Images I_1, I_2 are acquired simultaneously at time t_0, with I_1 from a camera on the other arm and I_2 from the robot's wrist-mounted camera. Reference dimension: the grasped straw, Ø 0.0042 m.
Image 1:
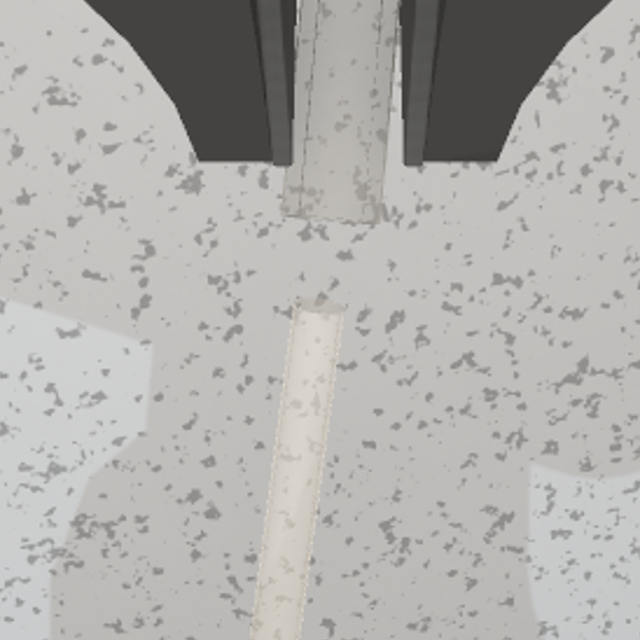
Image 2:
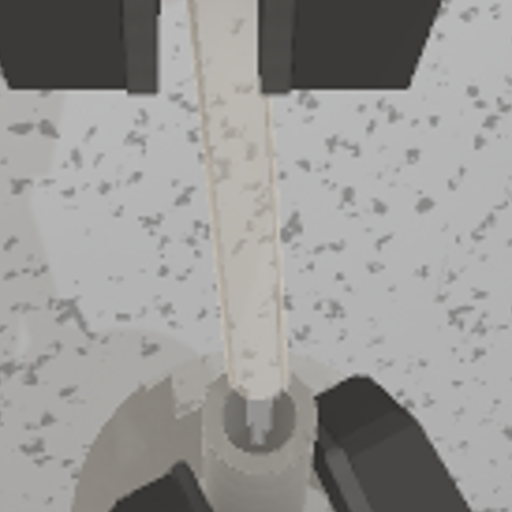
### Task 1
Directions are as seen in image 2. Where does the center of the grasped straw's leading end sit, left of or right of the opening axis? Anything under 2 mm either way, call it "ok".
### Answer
ok
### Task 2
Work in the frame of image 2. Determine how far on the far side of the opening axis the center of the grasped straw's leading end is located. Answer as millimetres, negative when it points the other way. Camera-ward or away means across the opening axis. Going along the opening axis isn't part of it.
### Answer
+1
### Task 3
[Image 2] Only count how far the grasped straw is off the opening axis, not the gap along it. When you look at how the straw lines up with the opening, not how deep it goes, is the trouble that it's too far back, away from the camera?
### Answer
Yes
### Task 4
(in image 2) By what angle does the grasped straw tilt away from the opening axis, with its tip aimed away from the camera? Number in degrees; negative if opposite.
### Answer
-12
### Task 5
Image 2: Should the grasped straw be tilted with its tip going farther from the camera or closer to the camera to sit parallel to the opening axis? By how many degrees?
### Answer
Farther, 12°
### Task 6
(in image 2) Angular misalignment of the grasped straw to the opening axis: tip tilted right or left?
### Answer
Right
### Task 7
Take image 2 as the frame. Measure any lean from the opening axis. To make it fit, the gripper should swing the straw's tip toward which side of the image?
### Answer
Left
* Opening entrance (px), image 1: [330, 219]
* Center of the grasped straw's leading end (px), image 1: [319, 305]
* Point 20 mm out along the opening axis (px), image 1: [307, 469]
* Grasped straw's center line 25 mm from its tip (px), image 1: [281, 589]
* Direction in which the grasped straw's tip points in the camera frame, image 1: [0.13, -0.98, -0.15]
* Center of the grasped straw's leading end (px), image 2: [258, 372]
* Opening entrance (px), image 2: [259, 416]
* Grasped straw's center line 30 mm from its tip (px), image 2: [235, 115]
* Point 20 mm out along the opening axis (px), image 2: [264, 329]
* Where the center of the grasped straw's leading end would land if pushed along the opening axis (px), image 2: [256, 401]
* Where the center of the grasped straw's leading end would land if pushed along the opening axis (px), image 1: [326, 218]
